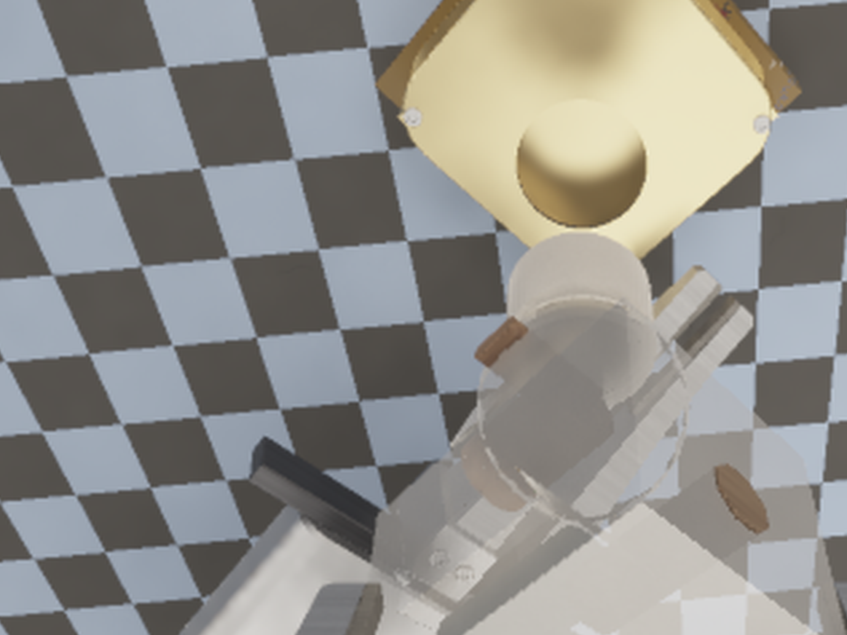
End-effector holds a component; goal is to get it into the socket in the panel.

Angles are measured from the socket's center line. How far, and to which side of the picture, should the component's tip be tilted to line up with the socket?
2° to the right
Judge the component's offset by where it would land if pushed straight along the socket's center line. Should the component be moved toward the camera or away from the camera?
away from the camera
